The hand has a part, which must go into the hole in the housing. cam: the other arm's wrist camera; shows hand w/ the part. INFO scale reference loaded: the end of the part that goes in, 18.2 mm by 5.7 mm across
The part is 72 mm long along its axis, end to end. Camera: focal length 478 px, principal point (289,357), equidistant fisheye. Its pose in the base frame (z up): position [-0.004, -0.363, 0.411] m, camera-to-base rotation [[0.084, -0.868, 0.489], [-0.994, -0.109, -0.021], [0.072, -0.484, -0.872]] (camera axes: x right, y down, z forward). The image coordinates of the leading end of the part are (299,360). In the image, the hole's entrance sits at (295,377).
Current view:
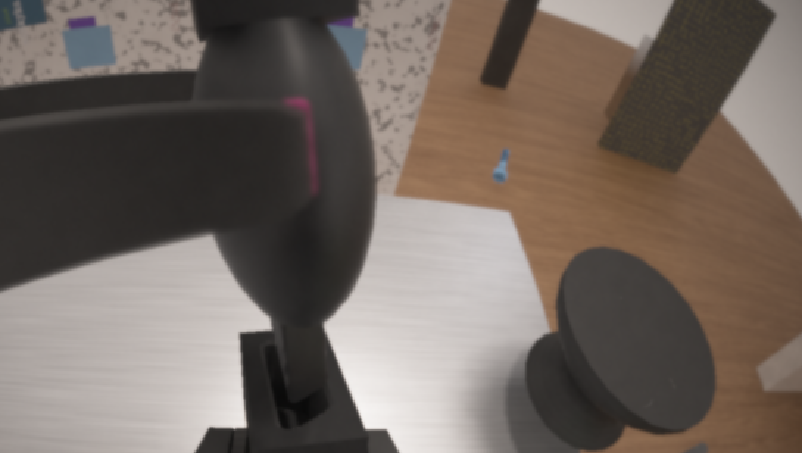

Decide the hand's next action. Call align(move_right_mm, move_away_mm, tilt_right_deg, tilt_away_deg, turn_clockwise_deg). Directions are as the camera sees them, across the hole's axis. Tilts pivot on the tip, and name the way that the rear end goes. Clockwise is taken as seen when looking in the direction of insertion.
align(-0.5, -0.1, 6, 1, 0)
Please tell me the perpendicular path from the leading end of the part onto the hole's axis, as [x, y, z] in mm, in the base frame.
[-0.2, 0.5, 0.0]
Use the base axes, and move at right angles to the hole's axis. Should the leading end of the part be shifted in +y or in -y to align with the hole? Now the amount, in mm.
+y, 0.5 mm
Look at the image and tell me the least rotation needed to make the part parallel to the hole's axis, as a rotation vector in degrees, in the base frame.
[5, 1, -3]
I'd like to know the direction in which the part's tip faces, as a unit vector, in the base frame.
[-0.40, -0.20, -0.90]
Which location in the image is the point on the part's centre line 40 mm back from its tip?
(266,61)
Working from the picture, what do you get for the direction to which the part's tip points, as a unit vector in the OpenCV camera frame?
[0.10, 0.80, 0.59]
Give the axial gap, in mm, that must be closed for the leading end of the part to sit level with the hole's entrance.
3.0 mm
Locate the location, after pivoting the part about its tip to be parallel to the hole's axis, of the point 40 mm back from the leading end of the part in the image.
(306,59)
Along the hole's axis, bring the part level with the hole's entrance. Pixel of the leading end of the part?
(299,377)
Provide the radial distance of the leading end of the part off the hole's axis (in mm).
0.5 mm
